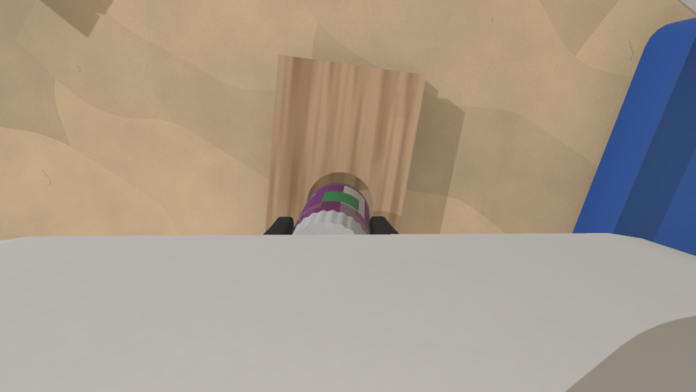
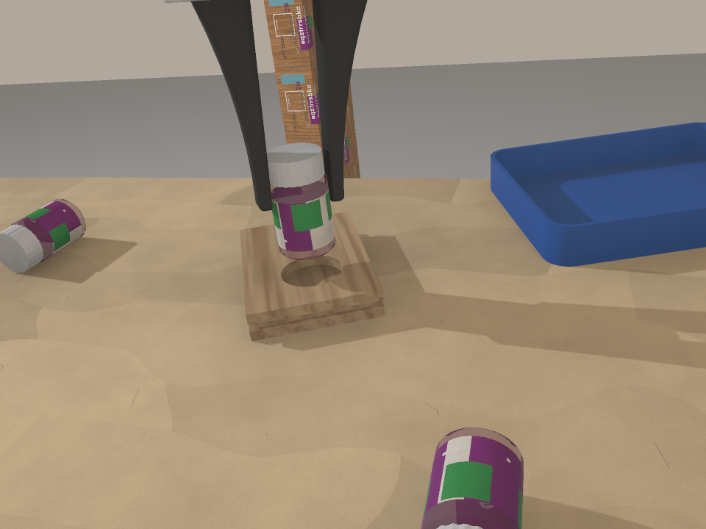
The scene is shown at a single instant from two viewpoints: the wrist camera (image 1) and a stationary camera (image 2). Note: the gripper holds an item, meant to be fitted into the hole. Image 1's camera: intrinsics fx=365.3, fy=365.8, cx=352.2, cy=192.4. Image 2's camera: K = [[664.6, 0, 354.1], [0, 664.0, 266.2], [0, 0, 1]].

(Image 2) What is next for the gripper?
It's lined up and straight, so guide it straight in.
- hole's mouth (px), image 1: (339, 204)
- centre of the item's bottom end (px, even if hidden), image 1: (337, 212)
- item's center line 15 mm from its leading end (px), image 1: (335, 223)
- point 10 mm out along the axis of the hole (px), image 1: (338, 210)
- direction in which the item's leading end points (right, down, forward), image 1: [0.03, -0.26, 0.97]
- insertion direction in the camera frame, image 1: [0.03, -0.26, 0.97]
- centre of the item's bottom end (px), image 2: (307, 248)
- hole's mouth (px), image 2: (311, 270)
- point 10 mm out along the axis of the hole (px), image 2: (309, 253)
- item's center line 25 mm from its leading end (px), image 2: (300, 203)
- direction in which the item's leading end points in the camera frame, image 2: [0.11, 0.87, 0.49]
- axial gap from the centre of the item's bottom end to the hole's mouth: 13 mm
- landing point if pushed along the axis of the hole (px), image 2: (311, 270)
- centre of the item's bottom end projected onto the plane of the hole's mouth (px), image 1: (339, 204)
